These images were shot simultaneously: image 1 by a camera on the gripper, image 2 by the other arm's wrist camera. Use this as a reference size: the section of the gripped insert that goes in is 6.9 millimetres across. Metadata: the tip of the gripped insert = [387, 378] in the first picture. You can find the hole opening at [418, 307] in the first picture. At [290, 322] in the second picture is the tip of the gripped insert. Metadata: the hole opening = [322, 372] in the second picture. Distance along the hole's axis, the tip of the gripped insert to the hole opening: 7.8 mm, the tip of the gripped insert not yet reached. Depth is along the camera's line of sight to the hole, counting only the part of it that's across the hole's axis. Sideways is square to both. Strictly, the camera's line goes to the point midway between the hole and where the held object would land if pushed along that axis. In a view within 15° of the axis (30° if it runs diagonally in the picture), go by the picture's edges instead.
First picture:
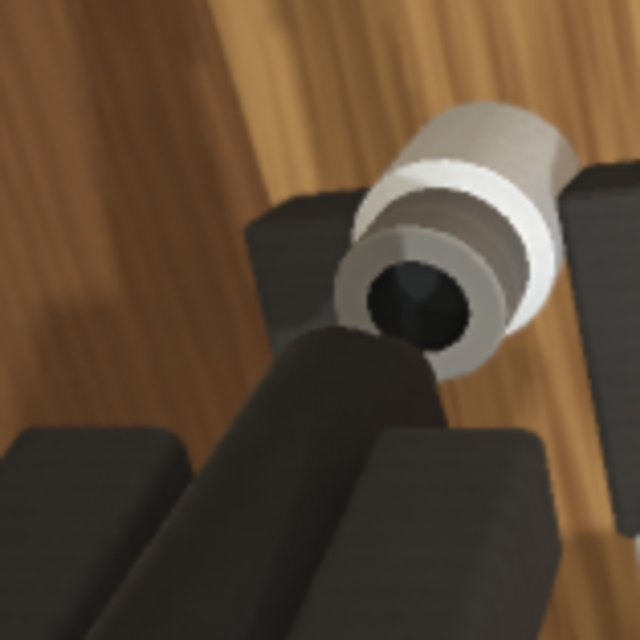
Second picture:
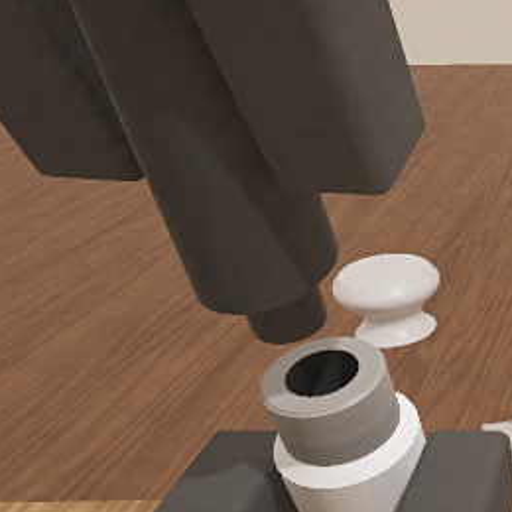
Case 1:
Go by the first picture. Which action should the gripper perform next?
Shift the gripped insert 0.8 mm left and 1.2 mm to the near side. Then slide it straight in.
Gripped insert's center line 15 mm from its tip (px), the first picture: [314, 497]
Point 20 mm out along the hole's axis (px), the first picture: [323, 454]
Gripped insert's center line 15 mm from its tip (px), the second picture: [236, 183]
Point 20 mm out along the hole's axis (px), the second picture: [254, 204]
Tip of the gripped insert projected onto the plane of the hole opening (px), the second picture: [315, 382]
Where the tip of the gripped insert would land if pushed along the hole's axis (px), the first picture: [420, 325]
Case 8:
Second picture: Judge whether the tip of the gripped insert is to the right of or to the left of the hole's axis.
Left
